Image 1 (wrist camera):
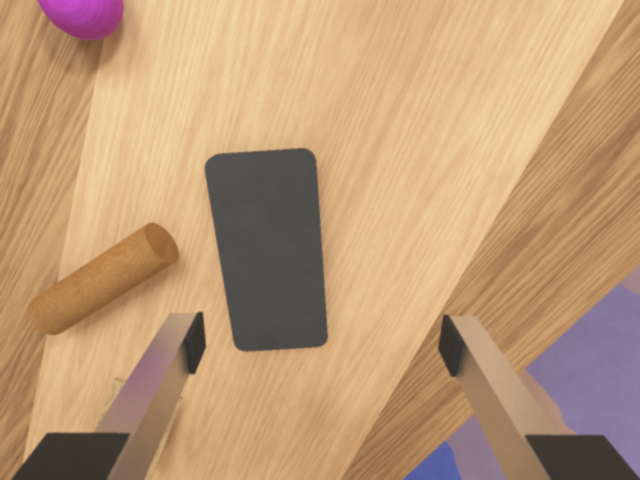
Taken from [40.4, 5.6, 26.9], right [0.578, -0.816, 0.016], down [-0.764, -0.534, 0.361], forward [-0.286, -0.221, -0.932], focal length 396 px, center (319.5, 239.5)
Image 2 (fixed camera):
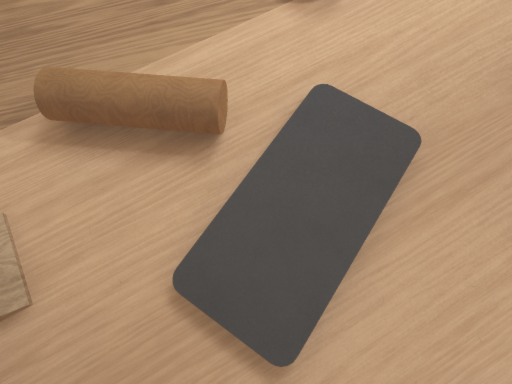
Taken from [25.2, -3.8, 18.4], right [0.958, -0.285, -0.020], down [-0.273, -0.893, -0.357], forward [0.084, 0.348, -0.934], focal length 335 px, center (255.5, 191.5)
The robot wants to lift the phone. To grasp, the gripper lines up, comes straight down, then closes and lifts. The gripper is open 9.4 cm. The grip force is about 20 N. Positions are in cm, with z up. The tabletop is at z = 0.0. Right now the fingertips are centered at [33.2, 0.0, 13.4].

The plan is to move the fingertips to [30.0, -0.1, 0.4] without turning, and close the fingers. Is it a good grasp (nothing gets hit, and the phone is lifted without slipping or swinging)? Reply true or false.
false

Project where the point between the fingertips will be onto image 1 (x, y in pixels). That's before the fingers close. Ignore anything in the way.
[294, 258]

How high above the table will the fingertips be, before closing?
0.4 cm

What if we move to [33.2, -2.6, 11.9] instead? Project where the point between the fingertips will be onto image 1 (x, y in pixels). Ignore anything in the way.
[370, 339]

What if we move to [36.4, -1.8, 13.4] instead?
[410, 294]

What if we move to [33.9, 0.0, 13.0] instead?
[333, 311]
